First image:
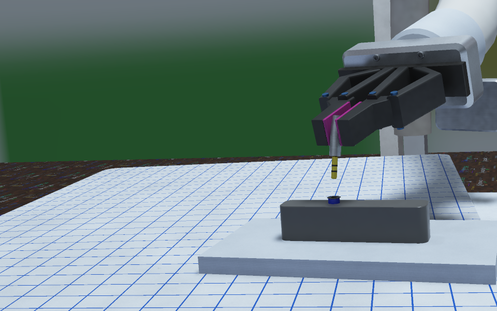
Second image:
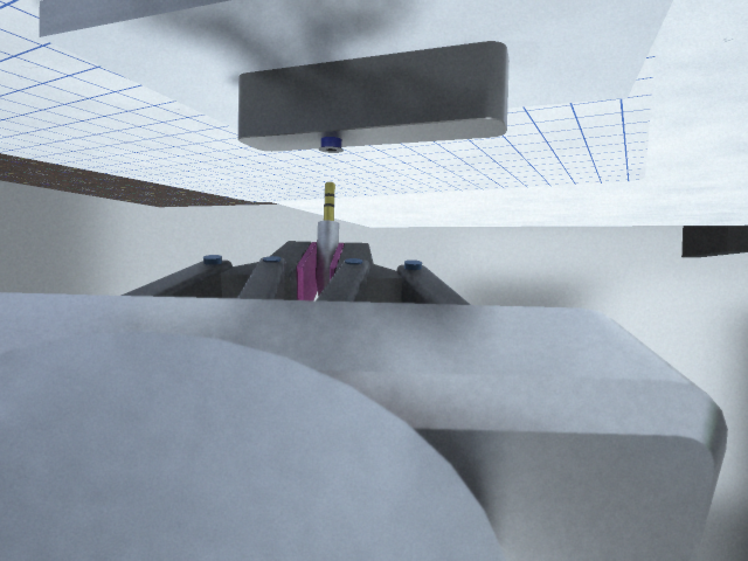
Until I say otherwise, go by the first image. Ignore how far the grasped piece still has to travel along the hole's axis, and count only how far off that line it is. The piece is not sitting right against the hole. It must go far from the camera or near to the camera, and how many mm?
Near to the camera, by 1 mm.
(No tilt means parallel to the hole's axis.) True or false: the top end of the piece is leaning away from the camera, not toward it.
True
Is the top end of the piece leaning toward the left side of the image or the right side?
Right side
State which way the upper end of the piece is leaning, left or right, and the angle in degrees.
Right, 6 degrees
